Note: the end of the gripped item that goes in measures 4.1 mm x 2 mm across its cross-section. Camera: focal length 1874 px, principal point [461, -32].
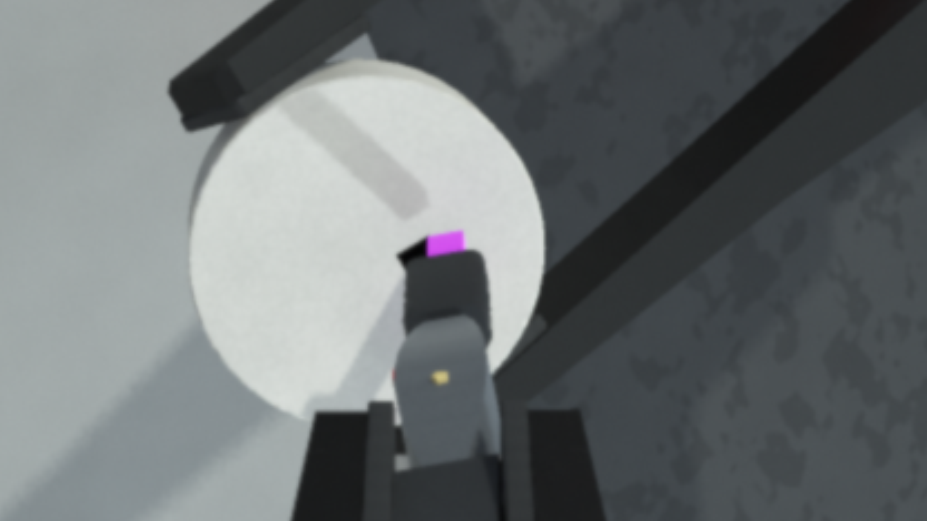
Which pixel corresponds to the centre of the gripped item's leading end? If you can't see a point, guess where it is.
[447, 240]
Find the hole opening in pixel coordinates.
[417, 253]
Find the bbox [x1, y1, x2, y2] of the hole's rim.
[395, 234, 440, 273]
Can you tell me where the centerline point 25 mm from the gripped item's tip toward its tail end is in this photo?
[447, 325]
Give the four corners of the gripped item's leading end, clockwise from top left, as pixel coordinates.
[428, 235], [463, 229], [466, 245], [431, 251]
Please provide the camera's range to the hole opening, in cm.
22.1 cm
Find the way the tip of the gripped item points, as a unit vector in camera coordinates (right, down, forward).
[-0.01, -0.21, 0.98]
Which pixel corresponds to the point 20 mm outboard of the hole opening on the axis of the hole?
[439, 296]
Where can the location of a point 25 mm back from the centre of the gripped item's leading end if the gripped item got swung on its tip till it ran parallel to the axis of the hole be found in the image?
[478, 293]
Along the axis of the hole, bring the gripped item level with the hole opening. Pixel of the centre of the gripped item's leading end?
[444, 236]
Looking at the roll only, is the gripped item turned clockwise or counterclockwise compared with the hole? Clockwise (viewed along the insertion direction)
Clockwise
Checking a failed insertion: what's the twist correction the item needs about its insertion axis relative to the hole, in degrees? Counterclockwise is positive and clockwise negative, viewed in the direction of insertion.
19°
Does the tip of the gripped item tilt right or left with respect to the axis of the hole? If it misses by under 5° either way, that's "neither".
Right
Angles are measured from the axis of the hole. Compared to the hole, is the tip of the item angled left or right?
Right.
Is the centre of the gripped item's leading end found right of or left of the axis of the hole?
Right
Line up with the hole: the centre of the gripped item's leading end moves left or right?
Left
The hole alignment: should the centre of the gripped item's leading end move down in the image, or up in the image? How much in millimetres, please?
Down, 2 mm
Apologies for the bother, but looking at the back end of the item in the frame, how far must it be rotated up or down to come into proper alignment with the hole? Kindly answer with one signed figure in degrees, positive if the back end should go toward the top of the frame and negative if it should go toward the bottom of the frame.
+8°
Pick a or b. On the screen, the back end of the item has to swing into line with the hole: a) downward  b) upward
b
